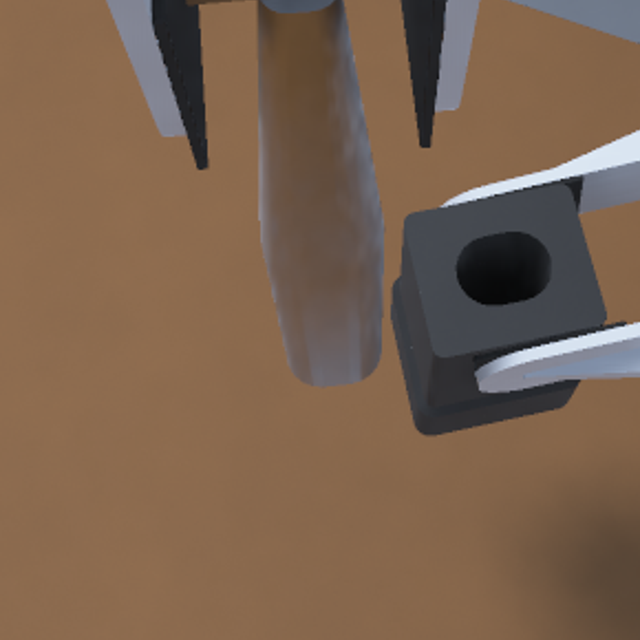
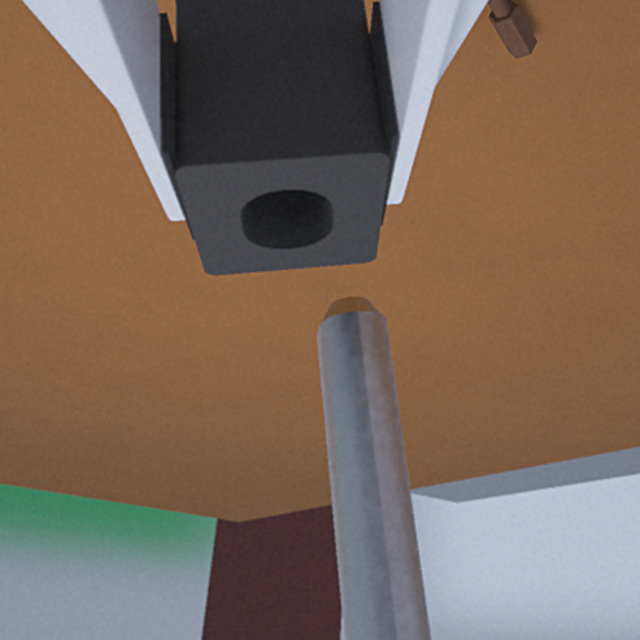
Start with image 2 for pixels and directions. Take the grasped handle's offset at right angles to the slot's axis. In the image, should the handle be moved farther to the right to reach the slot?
No
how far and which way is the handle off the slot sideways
8.0 mm right
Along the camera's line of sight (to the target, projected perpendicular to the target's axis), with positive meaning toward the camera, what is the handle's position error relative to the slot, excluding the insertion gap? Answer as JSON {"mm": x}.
{"mm": -31.6}
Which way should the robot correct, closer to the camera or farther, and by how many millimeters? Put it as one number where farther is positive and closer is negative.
-31.6 mm
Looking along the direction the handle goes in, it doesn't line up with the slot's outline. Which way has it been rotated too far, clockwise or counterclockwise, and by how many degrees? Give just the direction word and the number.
clockwise 6
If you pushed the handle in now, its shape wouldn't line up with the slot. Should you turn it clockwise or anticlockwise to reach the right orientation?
Turn it anticlockwise.
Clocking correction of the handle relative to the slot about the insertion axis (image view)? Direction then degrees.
CCW 6 deg
